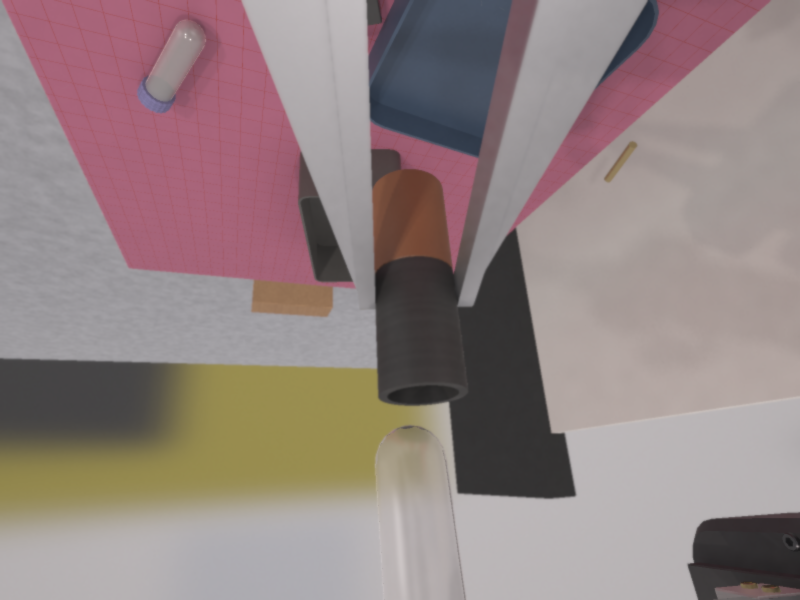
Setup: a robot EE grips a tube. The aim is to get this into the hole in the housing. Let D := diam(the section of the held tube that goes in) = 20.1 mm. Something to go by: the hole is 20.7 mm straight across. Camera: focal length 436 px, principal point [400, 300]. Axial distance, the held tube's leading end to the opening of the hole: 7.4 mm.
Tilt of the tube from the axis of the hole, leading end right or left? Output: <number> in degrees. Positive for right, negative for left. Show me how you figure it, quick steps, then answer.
Leading end at [407, 427]
30 mm back along its center line: [419, 544]
If it were straight, that would be at [414, 544]
The difference has a component of 5.1 px right
At about 3.86 px/mm, that's 5.1 / 3.86 = 1.3 mm
Its rear end leans asin(1.3 / 30) = 2° that way, so its leading end points left
Answer: -2
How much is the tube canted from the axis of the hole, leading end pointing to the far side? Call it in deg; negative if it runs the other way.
3
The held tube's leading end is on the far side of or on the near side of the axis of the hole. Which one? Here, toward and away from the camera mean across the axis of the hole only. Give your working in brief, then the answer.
Leading end at [407, 427], hole at [423, 395]
Gap along the axis ≈ 7.4 mm
Pushed straight in, it lands at [405, 401]
Its miss has a component of 5.4 px to the far side
Scale that way ≈ 0.84 px/mm
Offset = 5.4 / 0.84 = 6.4 mm
Answer: Far side
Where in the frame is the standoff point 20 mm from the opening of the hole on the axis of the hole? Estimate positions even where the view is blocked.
[428, 469]
